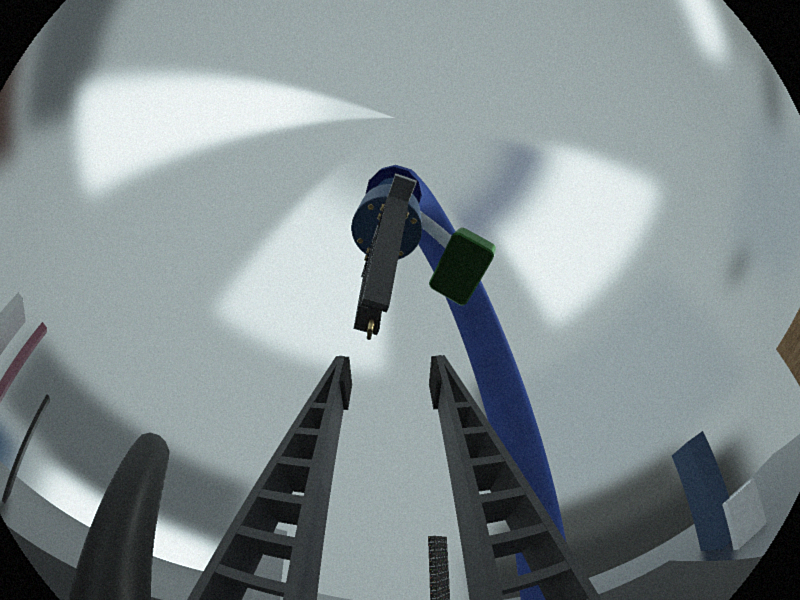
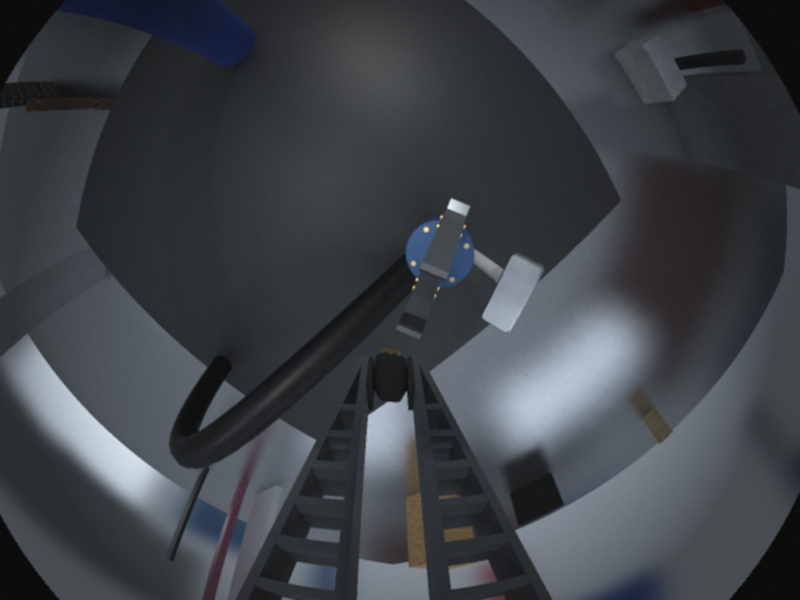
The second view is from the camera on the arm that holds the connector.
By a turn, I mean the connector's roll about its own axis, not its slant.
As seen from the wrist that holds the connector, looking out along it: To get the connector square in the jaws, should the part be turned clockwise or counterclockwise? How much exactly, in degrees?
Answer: Counterclockwise, 10°
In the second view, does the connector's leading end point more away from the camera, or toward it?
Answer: Away
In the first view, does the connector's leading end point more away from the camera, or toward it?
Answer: Toward
